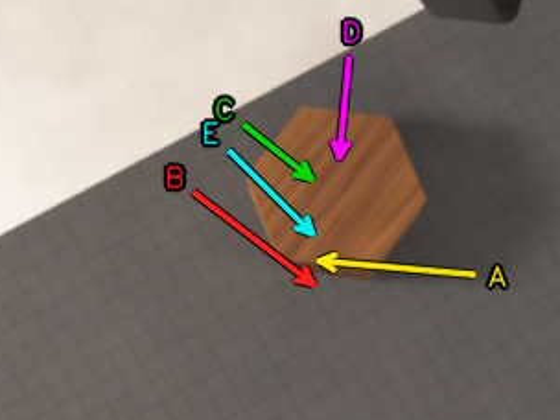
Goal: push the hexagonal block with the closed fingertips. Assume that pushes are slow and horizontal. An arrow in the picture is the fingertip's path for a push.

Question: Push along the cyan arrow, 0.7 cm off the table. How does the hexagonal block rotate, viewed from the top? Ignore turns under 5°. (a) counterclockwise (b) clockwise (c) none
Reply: a
